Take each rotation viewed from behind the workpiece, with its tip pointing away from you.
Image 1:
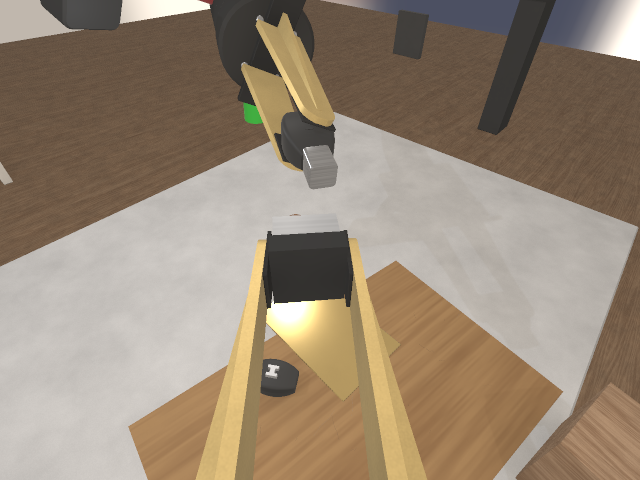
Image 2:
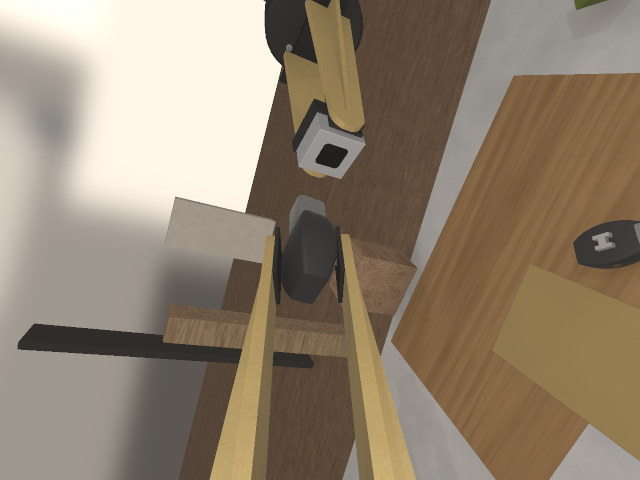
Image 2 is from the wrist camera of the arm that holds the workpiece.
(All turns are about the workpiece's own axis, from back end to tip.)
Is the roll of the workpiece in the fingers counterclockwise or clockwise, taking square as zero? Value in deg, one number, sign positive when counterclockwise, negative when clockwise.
-24.0
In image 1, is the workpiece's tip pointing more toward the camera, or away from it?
toward
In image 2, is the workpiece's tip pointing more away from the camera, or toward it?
away
